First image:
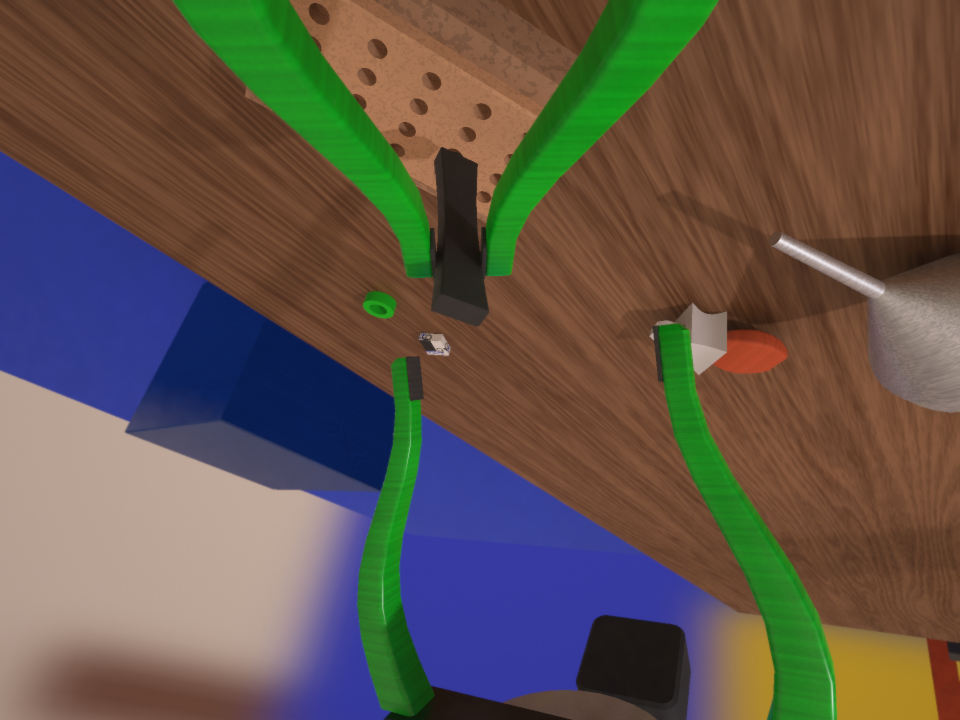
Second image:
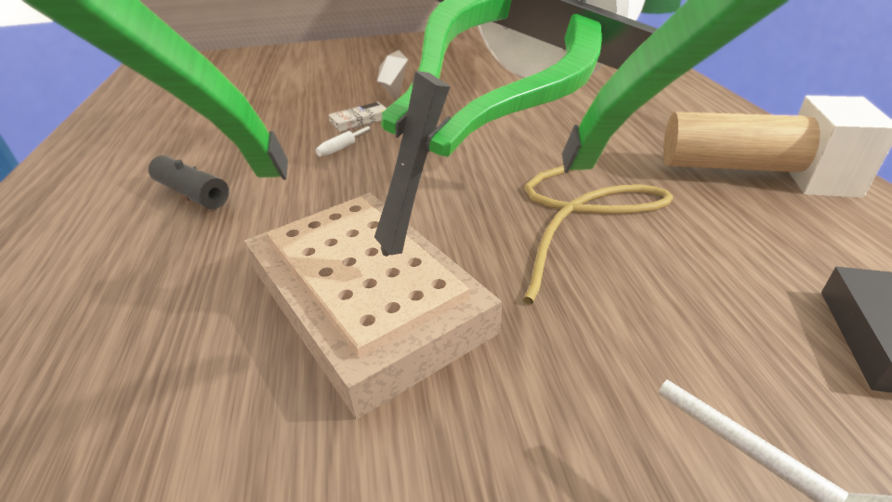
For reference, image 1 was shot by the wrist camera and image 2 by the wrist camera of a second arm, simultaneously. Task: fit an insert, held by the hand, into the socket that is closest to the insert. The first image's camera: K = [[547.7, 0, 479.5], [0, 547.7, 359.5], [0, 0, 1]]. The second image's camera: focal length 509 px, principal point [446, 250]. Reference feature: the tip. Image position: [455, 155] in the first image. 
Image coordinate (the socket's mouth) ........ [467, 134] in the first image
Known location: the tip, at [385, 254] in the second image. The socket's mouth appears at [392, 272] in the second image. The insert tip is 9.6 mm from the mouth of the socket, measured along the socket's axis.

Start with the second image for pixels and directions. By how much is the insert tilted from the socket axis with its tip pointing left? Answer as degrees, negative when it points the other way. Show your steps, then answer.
Tip at [385, 254]
50 mm back along its center line: [415, 141]
If it were straight, that would be at [369, 141]
The difference has a component of 46.2 px right
At about 2.84 px/mm, that's 46.2 / 2.84 = 16.3 mm
Its rear end leans asin(16.3 / 50) = 19° that way, so its tip points left
So: 19
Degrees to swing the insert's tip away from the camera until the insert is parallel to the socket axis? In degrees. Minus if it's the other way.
2
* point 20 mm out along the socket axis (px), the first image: [453, 177]
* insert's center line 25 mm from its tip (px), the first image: [456, 198]
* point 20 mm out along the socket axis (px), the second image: [387, 233]
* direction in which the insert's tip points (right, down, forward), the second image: [-0.28, 0.81, 0.51]
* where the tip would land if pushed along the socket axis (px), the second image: [388, 272]
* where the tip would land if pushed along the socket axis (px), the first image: [461, 135]
